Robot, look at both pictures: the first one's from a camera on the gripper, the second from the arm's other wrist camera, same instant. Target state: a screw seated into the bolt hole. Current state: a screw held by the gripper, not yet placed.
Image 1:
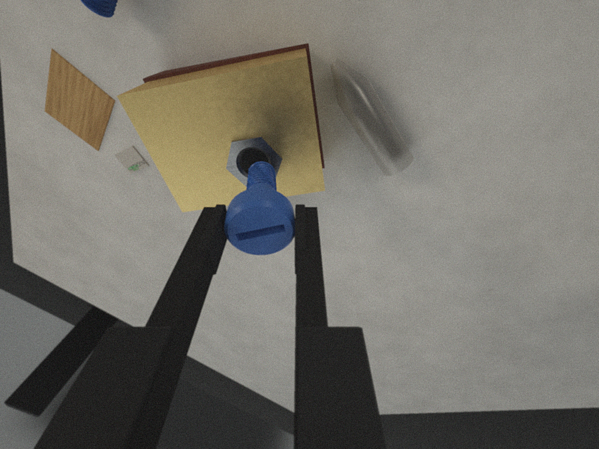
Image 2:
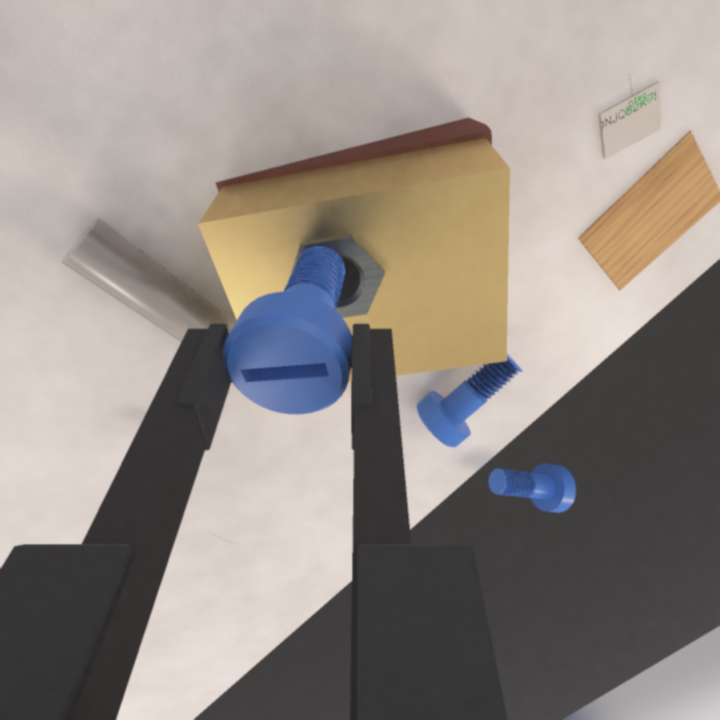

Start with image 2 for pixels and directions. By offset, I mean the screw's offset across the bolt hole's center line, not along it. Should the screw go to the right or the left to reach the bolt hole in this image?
The right
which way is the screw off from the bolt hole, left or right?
left
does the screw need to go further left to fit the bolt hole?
no
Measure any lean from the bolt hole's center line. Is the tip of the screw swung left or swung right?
It's swung right.
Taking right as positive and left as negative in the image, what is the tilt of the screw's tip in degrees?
6°
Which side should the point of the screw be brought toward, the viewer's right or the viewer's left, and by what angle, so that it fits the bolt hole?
The viewer's left, 6°
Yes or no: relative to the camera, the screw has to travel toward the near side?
No
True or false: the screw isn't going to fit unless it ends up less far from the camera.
False
